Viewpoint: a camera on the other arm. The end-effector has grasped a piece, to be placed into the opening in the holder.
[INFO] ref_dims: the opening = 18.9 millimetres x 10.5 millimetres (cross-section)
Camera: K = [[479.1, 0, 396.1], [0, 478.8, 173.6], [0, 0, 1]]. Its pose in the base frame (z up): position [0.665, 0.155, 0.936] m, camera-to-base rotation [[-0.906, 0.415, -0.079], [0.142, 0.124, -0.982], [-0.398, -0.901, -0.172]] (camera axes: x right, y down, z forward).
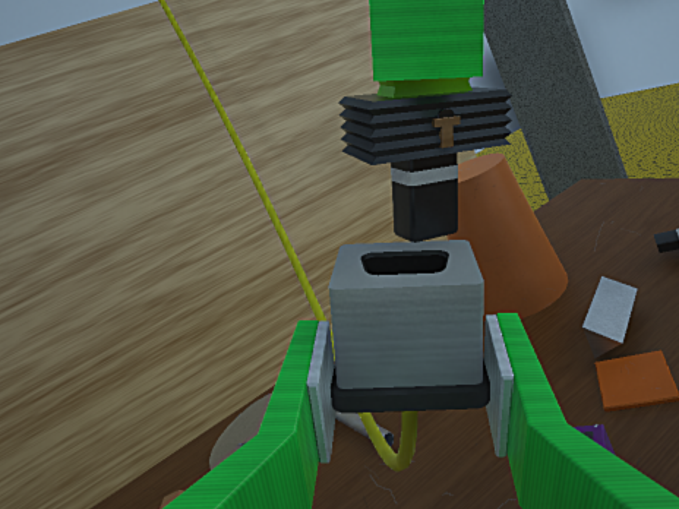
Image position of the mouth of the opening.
[405, 262]
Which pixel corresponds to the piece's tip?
[428, 232]
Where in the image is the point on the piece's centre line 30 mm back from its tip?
[425, 117]
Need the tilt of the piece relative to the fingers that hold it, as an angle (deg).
0.0 degrees
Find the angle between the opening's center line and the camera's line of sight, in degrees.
65.1 degrees
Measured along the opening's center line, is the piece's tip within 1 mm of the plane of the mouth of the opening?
yes
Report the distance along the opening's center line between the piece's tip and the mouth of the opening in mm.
0.2 mm
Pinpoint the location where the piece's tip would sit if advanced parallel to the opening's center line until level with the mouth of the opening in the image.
[428, 233]
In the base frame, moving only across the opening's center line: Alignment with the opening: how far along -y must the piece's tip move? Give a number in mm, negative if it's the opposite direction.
-15.6
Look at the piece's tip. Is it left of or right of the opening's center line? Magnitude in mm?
right, 5.9 mm
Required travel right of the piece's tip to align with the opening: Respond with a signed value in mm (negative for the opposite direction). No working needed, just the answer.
-5.9
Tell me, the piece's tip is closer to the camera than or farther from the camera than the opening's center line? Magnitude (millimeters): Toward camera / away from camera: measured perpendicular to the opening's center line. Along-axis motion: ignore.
farther, 17.1 mm
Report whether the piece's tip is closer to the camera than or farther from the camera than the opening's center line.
farther
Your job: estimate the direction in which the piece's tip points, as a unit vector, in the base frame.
[0.34, -0.12, -0.93]
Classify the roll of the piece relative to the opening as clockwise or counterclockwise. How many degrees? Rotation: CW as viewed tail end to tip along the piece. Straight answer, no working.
counterclockwise, 26.5 degrees
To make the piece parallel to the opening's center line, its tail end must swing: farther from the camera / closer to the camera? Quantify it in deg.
0.0 degrees
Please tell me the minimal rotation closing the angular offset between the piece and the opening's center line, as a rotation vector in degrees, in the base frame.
[0, 0, 0]
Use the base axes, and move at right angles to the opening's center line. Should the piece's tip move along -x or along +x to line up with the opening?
+x
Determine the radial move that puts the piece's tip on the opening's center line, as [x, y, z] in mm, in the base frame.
[8.9, 15.6, 1.3]
